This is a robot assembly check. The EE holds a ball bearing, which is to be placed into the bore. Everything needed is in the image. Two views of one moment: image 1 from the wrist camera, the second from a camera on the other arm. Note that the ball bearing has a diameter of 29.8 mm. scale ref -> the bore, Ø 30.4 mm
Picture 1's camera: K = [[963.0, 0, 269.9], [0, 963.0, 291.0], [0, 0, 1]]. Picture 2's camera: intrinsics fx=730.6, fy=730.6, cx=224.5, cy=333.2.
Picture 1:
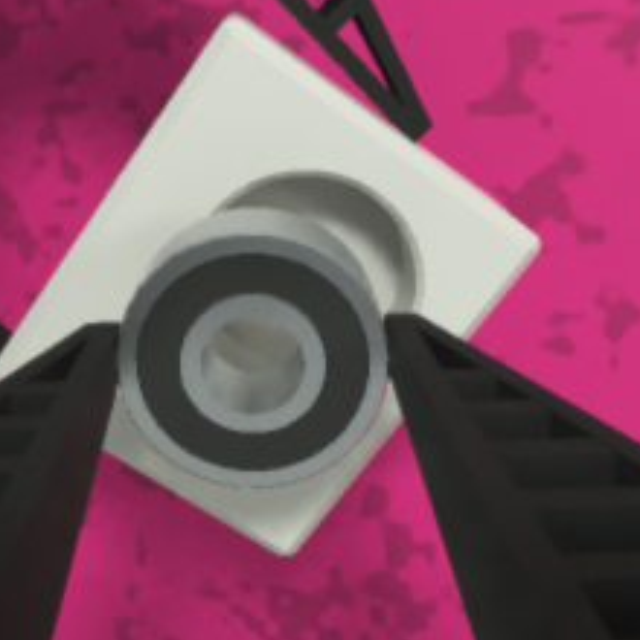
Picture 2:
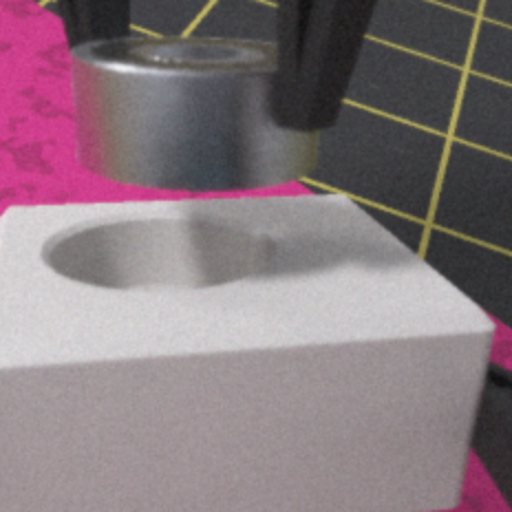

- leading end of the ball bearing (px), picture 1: (255, 329)
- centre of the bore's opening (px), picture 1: (304, 289)
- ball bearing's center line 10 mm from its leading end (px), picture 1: (253, 358)
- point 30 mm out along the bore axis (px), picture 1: (321, 375)
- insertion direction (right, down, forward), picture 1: [-0.03, -0.30, 0.95]
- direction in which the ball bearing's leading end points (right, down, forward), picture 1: [0.01, -0.29, 0.96]
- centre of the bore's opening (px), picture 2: (159, 245)
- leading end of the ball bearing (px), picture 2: (197, 155)
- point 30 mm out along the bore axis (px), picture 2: (154, 9)
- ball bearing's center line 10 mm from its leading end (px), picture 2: (198, 71)
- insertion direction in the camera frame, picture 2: [-0.02, 0.89, 0.45]
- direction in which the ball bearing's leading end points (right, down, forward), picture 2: [-0.03, 0.88, 0.48]
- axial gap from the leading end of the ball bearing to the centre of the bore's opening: 14 mm
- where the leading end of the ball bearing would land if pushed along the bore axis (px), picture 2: (197, 256)
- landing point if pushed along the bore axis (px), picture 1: (254, 294)
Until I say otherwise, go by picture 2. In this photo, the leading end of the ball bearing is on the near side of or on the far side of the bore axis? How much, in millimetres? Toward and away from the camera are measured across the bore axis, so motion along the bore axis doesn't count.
near side, 4 mm
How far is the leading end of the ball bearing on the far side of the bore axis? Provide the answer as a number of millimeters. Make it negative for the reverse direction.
-4
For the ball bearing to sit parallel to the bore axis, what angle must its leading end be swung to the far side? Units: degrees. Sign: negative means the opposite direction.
-2
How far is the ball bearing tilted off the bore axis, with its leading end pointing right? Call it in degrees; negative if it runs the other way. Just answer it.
-1
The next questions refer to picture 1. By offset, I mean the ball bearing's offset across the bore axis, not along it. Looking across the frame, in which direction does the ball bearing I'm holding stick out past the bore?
To the left.
